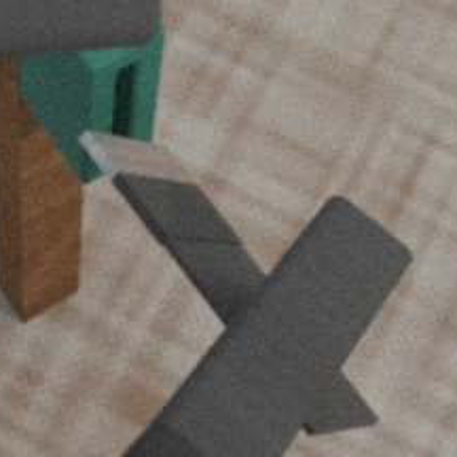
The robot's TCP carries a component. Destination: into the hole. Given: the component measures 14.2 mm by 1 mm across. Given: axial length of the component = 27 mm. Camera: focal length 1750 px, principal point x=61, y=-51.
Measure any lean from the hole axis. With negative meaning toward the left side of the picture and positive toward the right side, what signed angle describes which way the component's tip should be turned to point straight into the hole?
+2°
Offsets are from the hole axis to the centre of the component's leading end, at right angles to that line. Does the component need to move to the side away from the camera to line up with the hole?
Yes
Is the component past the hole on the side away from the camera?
No
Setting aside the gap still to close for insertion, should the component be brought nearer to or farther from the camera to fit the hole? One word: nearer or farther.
farther
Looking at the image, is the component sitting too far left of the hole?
Yes
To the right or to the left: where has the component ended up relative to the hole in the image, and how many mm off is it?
To the left, 1.3 mm
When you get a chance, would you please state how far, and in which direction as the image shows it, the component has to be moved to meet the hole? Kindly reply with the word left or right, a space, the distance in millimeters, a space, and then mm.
right 1.3 mm
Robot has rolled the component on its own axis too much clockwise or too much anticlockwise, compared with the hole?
anticlockwise
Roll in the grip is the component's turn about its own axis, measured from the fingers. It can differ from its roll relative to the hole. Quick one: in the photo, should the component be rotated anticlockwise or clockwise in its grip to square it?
It should be rotated anticlockwise in its grip.
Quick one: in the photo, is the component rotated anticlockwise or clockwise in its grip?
It's rotated clockwise in its grip.
